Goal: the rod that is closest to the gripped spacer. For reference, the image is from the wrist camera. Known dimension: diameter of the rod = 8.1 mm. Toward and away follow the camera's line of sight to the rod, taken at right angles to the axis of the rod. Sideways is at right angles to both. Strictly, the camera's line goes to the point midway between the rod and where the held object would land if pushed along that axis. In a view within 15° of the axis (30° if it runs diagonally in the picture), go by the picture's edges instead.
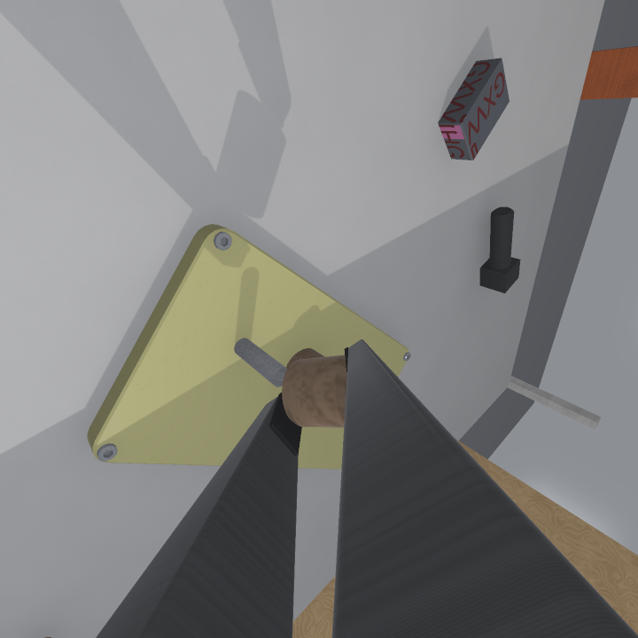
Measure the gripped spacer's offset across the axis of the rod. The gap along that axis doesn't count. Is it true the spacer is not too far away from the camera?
Yes
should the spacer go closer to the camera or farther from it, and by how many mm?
farther from the camera, 2.6 mm
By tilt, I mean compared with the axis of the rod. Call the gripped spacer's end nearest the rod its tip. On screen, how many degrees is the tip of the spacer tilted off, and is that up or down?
32°, down
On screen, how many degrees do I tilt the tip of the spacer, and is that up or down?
32°, up
